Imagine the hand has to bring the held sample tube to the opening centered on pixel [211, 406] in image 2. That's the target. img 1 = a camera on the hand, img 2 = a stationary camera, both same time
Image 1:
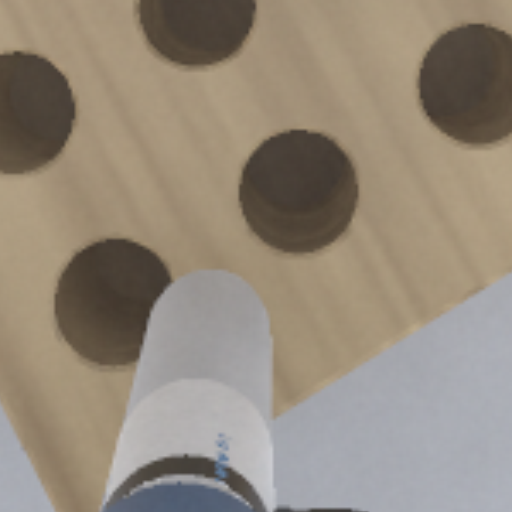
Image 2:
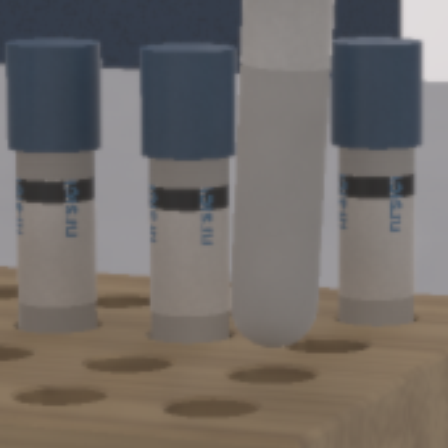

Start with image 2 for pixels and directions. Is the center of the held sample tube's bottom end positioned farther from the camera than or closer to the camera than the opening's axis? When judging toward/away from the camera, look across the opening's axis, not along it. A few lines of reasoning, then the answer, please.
Image 2: tip at (272, 346), opening at (211, 406)
Image 1: tip at (210, 317), opening at (114, 303)
Let g be the gap along the axis, d the offset away from image 2's camera, and s the offset to the right in image 2
s ≈ 7.5 mm
In image 2 it looks 7.4 mm out along the axis: 0.97 g + 0.22 d = 7.4
In image 1 it looks -2.8 mm out along the axis: 0.21 g - 0.96 d + 0.18 s = -2.8
Solving: g = 6.3 mm, d = 5.7 mm
=> Farther
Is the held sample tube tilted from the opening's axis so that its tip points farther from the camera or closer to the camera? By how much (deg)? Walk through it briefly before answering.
If it were straight, the held sample tube would be seen about 78° from end-on
It's seen about 76° from end-on
Its rear end leans 78 - 76 = 2° closer to the camera, so its tip points farther from the camera
=> 2° farther
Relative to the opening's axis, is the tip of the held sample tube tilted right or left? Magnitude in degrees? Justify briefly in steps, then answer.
Tip at (272, 346)
30 mm back along its center line: (283, 106)
If it were straight, that would be at (271, 105)
The difference has a component of 12.3 px right
At about 8.24 px/mm, that's 12.3 / 8.24 = 1.5 mm
Its rear end leans asin(1.5 / 30) = 3° that way, so its tip points left
=> 3° left
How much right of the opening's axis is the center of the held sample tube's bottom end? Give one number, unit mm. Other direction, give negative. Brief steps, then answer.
Tip at (272, 346), opening at (211, 406)
Gap along the axis ≈ 6.3 mm
Pushed straight in, it lands at (272, 395)
Its miss has a component of 61.2 px right
Scale that way ≈ 8.16 px/mm
Offset = 61.2 / 8.16 = 7.5 mm
=> 7.5
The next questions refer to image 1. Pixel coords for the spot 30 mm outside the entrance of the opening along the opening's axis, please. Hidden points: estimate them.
(73, 383)
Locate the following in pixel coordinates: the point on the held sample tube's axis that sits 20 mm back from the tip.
(202, 389)
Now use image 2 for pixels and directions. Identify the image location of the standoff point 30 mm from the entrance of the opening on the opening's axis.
(209, 162)
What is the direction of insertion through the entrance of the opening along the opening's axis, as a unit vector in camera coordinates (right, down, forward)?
[-0.01, 0.99, 0.17]
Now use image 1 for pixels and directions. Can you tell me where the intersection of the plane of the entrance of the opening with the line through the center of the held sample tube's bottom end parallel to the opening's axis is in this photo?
(213, 303)
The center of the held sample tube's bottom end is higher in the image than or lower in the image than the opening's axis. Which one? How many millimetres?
0.1 mm lower
